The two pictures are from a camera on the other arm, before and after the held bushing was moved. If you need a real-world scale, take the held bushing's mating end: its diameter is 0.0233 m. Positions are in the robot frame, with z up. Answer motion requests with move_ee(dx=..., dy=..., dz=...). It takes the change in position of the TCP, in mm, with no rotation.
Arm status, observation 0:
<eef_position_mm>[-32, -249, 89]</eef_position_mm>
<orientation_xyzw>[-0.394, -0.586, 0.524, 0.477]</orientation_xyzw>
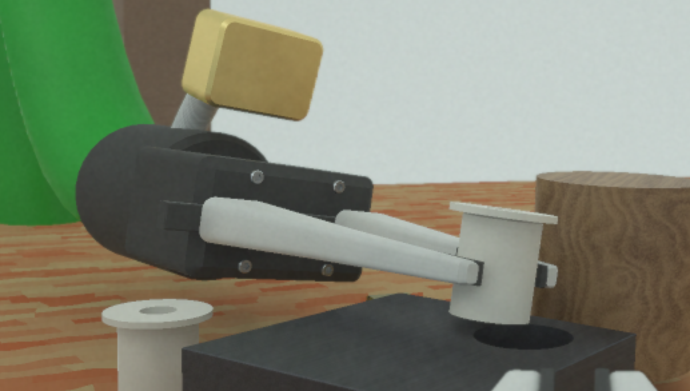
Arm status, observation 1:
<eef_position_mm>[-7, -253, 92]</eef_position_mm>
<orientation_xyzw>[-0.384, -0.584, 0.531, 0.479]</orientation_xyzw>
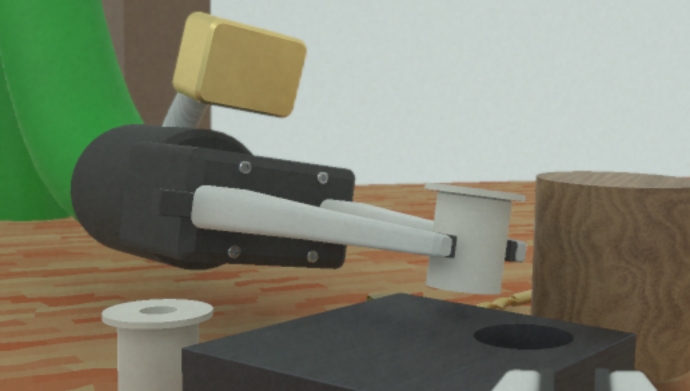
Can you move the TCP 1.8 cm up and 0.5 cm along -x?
move_ee(dx=-5, dy=0, dz=18)
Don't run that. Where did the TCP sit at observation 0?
[-32, -249, 89]
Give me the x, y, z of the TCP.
[-7, -253, 92]
